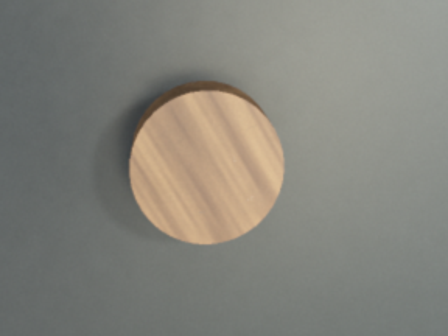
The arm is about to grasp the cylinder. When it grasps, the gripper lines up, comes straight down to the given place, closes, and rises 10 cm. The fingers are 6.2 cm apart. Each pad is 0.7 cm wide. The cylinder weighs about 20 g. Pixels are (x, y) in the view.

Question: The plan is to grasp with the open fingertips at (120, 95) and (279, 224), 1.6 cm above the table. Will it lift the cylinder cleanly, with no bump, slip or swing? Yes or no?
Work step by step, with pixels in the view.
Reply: Way in: clear.
The fingers overlap it by 0.5 cm from their tips.
Width at the pads: 4.5 cm
Once gripped, the pads press on it head-on.
Weight: about 20 g
Center of mass: (205, 162), 0.0 cm horizontally from the middle of where it's gripped
The pads can hold that.
Answer: Yes
